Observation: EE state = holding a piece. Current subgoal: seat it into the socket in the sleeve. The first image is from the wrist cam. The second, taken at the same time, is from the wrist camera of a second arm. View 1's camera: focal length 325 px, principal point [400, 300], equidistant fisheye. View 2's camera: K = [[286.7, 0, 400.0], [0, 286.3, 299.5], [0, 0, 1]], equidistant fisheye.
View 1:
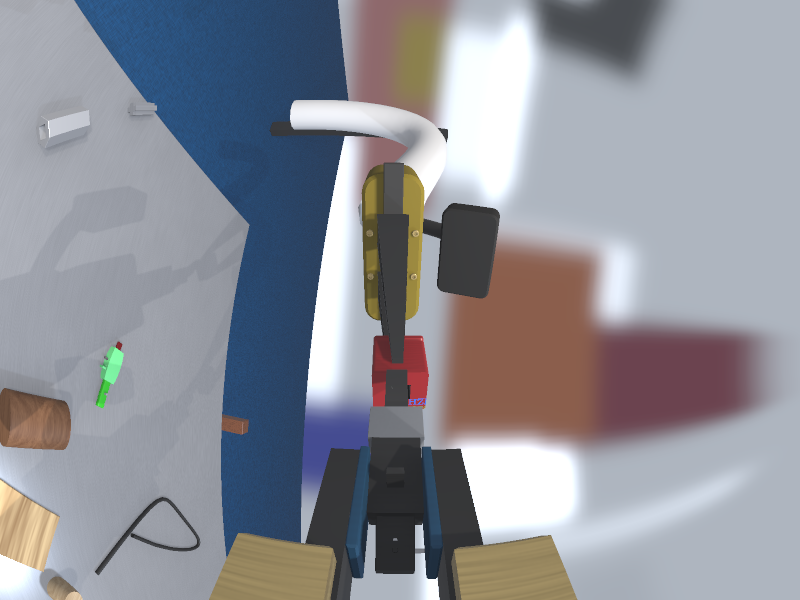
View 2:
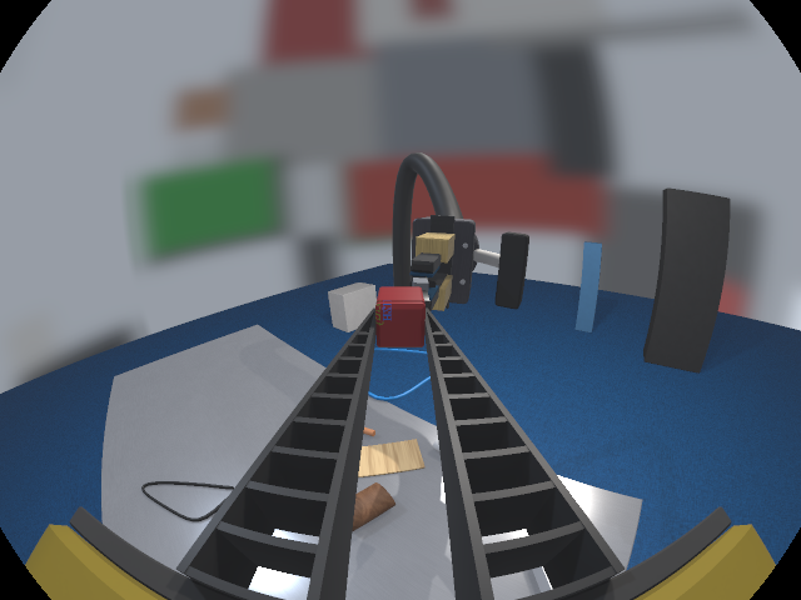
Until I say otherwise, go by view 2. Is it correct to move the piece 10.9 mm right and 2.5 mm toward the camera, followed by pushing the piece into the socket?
Not yet. That move goes the wrong way. Tilt the piece's rear end 2 degrees toward the camera, pivoting on its tip. Move the piece 10.9 mm left and 2.5 mm toward the camera. Then slide it straight in.
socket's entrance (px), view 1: [399, 392]
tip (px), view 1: [396, 376]
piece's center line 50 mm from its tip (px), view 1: [395, 511]
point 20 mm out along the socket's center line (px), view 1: [401, 434]
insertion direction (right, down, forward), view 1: [-0.03, -0.50, 0.86]
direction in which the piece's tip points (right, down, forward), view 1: [0.00, -0.49, 0.87]
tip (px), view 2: [422, 307]
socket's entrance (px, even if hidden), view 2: [400, 306]
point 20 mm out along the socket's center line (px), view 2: [400, 293]
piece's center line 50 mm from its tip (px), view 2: [417, 281]
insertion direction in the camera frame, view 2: [0.00, 0.35, -0.94]
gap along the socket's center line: 3.0 mm
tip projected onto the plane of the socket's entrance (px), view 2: [422, 309]
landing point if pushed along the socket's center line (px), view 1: [396, 370]
